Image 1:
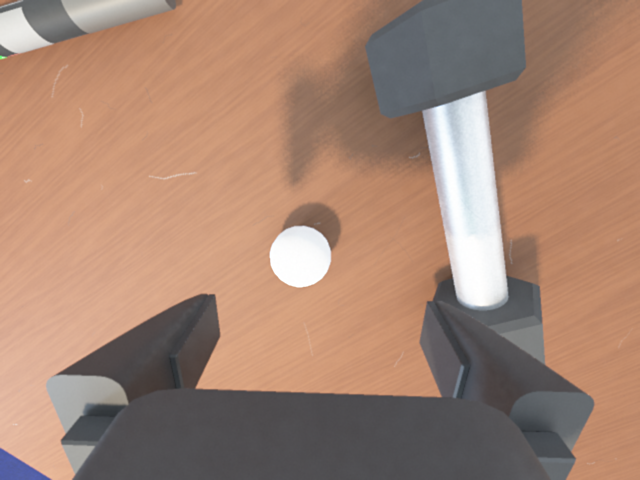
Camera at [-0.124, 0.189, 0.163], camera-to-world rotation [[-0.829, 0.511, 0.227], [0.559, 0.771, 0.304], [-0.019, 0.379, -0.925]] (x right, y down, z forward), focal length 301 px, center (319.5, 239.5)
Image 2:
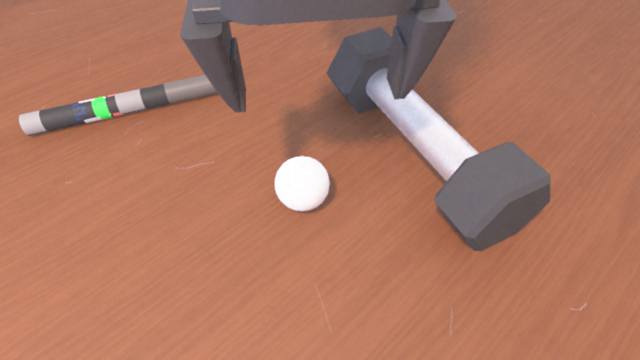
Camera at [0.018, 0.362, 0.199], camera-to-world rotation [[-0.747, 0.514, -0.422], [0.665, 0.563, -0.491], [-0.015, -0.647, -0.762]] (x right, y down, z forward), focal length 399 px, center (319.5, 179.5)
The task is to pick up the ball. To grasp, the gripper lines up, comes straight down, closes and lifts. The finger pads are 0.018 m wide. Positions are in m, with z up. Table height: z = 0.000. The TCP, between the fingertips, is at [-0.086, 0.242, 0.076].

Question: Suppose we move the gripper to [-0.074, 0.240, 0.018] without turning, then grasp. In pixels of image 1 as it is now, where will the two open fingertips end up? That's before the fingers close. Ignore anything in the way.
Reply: [234, 255] and [366, 259]

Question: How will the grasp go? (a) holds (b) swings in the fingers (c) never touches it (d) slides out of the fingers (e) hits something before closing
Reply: a
